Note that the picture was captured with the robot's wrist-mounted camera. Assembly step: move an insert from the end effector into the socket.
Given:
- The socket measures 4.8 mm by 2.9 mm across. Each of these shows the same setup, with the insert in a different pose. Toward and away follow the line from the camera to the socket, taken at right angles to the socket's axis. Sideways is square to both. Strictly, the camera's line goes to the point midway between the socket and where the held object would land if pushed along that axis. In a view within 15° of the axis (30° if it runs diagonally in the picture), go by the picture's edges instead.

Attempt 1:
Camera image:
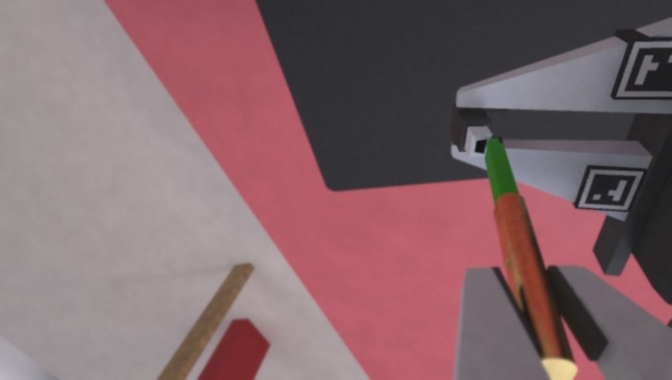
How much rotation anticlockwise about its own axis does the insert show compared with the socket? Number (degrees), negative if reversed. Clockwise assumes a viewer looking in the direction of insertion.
-1
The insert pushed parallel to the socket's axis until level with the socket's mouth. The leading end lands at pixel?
[491, 143]
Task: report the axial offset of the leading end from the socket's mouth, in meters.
0.0004 m

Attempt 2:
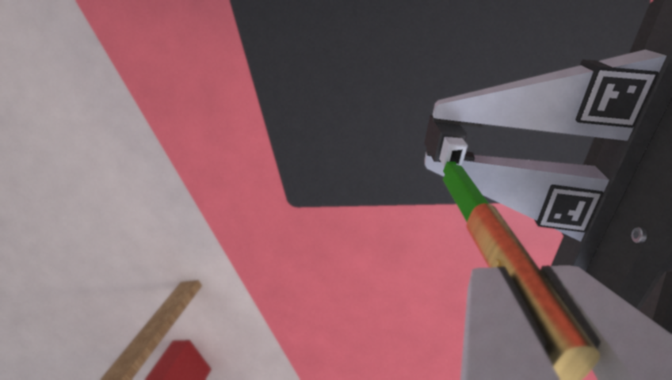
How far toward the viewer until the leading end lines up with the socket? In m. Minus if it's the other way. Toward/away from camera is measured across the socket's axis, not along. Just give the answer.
0.0018
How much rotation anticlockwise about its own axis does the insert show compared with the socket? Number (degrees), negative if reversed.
-9
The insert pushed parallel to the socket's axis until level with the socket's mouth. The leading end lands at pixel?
[448, 166]
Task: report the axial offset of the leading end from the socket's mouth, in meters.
0.0003 m

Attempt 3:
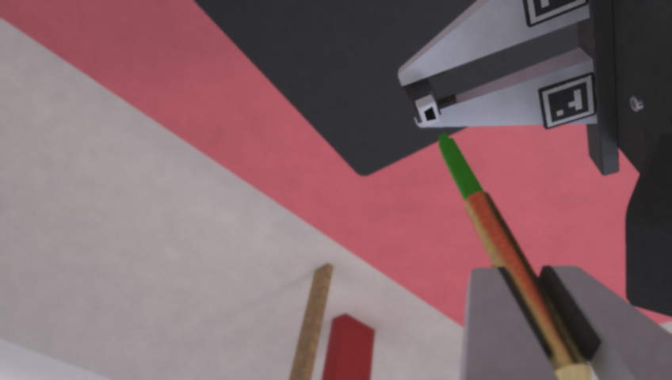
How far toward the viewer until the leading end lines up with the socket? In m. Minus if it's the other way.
0.0000
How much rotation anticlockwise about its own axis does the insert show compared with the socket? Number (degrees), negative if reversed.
0
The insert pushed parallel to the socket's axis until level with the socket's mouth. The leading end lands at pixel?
[430, 114]
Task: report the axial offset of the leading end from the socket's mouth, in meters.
0.0177 m

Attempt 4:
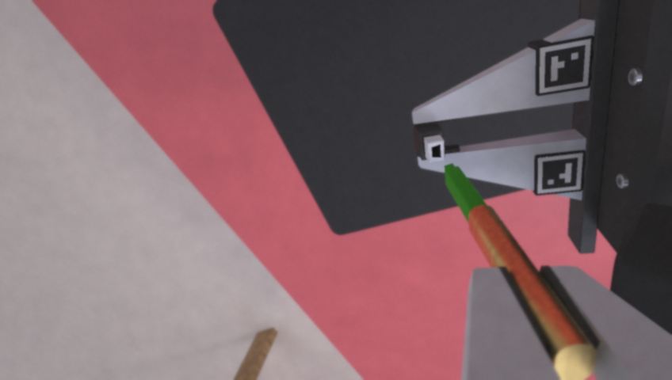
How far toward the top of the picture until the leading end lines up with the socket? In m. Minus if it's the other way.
-0.0001
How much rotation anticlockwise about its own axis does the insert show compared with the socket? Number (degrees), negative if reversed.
0
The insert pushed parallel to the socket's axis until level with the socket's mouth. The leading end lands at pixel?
[436, 151]
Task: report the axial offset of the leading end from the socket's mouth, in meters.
0.0177 m

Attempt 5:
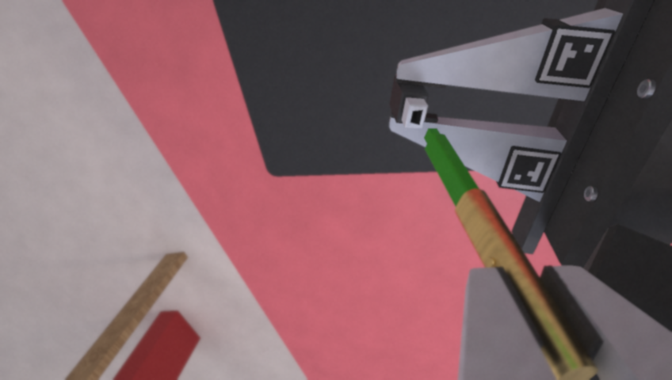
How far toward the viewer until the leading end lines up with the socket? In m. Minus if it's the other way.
0.0032
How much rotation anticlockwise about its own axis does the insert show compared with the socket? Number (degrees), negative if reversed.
-9
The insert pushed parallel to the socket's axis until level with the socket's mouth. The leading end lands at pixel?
[424, 123]
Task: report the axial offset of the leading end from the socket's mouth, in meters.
0.0078 m

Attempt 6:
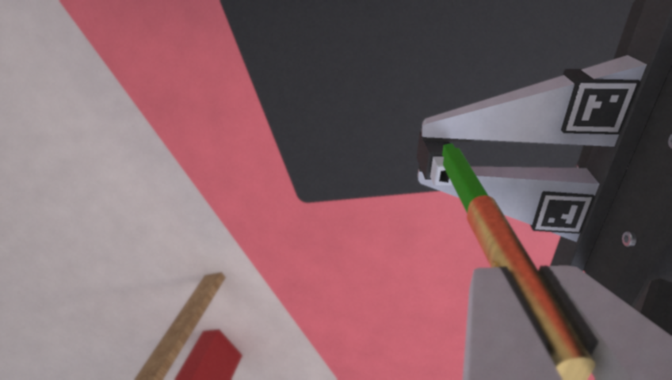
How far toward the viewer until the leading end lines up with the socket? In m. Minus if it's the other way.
-0.0087
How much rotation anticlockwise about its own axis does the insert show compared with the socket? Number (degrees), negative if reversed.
1
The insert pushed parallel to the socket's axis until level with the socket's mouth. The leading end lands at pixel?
[446, 149]
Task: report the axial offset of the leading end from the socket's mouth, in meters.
0.0001 m
